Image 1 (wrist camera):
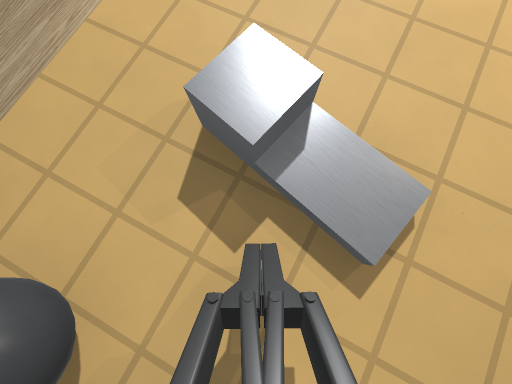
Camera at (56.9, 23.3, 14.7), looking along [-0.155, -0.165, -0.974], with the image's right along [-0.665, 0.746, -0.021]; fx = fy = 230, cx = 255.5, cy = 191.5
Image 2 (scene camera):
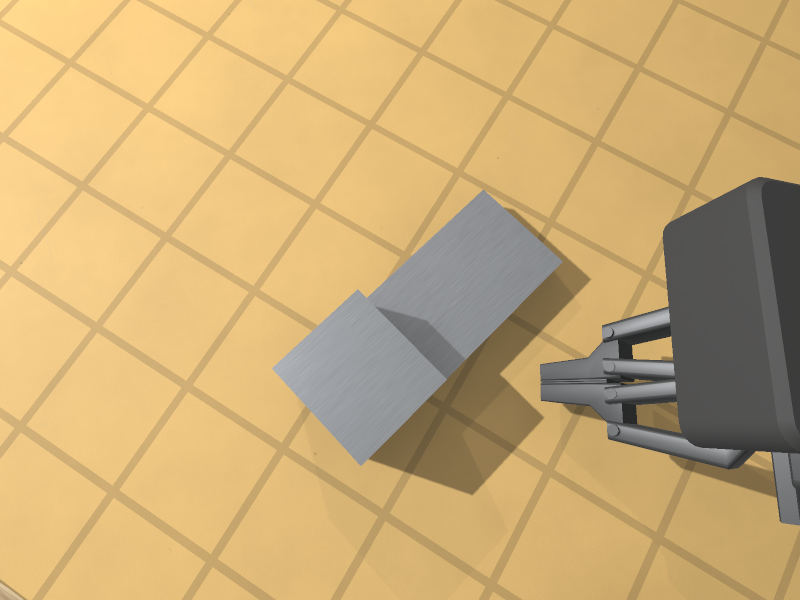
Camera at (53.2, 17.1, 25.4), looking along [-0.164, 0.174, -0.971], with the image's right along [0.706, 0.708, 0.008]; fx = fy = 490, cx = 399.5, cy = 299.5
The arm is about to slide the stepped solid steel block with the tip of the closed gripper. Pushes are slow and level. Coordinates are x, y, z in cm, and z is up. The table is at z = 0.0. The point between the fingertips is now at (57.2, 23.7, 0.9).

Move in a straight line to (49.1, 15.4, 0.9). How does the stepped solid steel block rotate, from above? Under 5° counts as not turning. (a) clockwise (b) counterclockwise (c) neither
a
